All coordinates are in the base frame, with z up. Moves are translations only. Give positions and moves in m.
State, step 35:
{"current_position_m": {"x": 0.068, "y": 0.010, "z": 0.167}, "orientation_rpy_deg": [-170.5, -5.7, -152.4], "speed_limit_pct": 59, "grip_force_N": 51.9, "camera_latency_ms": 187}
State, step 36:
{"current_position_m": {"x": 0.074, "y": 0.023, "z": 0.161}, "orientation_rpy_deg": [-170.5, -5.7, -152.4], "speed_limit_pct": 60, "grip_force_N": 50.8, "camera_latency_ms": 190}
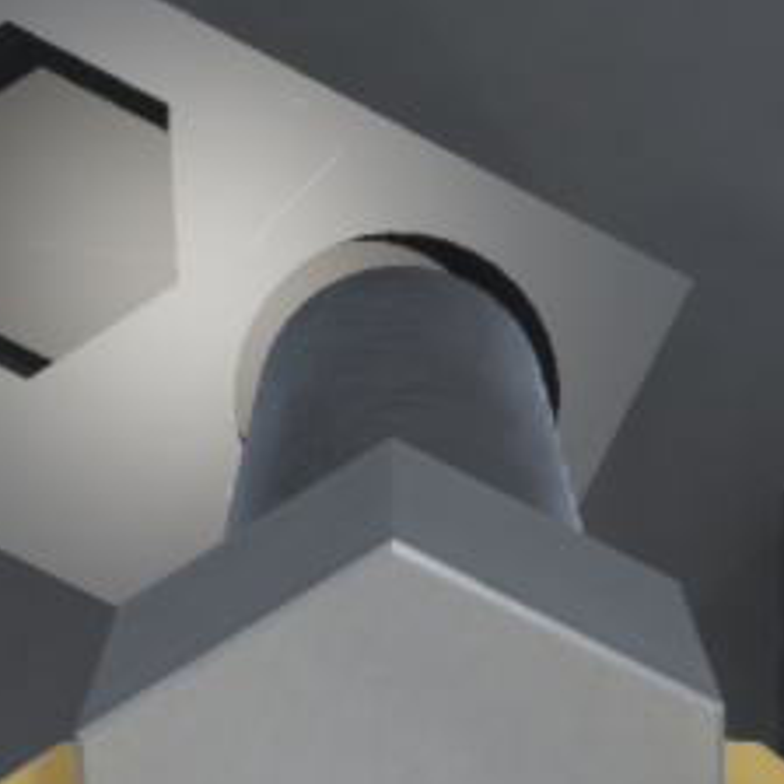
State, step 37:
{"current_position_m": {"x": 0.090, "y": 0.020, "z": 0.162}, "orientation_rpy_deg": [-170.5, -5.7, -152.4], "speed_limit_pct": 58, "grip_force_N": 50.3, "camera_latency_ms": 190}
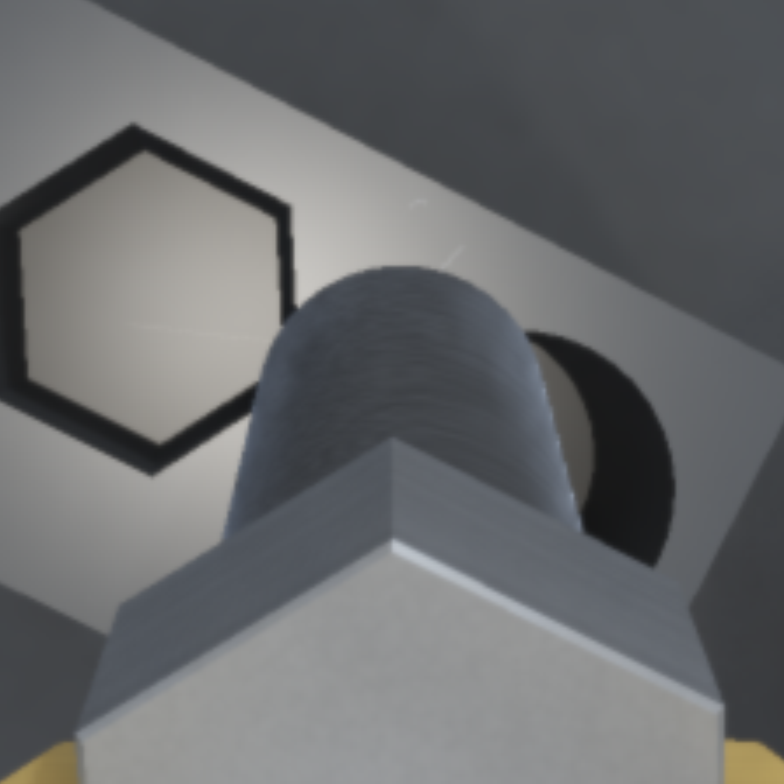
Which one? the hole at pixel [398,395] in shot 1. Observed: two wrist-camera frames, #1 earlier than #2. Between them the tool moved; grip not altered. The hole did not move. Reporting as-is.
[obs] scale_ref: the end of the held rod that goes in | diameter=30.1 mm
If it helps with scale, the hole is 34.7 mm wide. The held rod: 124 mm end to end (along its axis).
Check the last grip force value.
50.3 N
